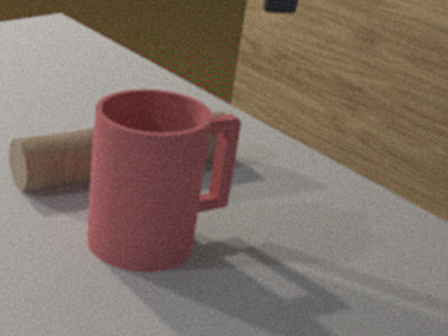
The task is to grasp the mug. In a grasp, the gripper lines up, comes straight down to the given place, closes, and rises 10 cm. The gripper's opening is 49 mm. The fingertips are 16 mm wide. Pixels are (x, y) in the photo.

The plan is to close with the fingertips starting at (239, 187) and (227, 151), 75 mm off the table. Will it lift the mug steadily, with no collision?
No.
